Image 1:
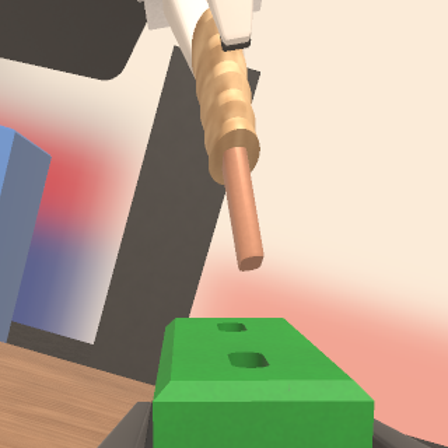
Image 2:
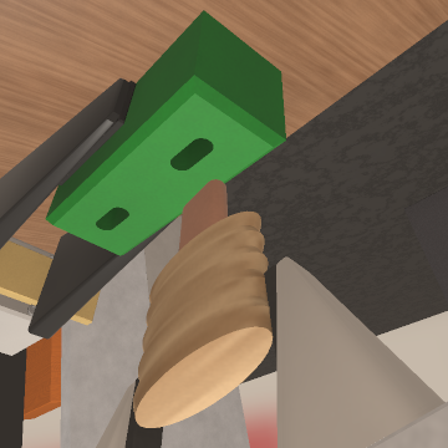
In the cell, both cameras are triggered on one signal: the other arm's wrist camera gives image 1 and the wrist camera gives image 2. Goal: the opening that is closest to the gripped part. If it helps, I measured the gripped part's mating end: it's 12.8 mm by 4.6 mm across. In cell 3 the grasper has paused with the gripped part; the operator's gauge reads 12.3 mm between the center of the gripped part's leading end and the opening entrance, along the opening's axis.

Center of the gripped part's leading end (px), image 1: (251, 263)
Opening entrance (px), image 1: (231, 327)
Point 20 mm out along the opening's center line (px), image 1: (232, 224)
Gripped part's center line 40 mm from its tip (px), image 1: (219, 69)
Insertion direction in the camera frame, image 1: [0.01, 0.97, 0.22]
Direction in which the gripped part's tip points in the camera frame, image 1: [0.16, 0.99, -0.06]
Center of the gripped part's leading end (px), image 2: (204, 198)
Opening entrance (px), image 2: (191, 155)
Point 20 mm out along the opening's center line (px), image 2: (182, 222)
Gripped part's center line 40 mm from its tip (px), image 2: (200, 348)
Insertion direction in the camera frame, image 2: [0.06, -0.71, 0.70]
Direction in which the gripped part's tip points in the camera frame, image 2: [0.00, -0.47, 0.89]
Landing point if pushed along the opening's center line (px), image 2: (208, 159)
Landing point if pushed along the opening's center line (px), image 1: (250, 325)
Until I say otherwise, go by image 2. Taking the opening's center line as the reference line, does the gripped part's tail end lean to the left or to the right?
Right
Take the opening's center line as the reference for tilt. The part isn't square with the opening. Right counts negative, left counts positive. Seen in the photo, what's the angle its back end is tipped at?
-2°
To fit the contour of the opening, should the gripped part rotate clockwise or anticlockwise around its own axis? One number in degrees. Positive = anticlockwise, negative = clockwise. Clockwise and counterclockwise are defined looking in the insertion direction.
0
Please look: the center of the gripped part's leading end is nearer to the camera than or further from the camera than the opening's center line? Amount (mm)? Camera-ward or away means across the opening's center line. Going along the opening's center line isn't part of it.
Further, 0.8 mm
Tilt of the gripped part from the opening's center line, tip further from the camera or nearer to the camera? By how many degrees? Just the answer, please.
Further, 18°
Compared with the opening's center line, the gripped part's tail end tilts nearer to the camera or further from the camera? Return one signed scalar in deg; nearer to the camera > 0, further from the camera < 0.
18
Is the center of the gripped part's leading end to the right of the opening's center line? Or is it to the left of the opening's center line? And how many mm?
Right, 4.1 mm
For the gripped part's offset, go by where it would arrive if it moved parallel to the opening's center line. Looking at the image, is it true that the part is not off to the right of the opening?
No
